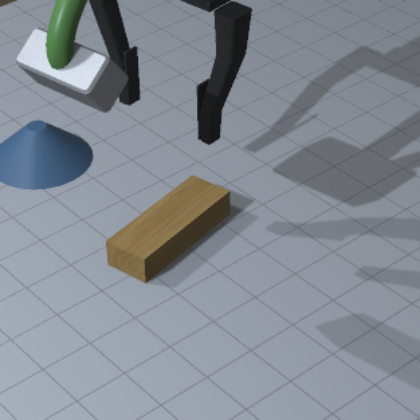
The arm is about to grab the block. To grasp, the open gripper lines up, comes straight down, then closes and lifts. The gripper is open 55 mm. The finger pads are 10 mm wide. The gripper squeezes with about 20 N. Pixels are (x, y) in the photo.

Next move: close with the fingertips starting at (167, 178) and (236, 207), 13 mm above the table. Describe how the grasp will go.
It's held firmly, and lifts cleanly.
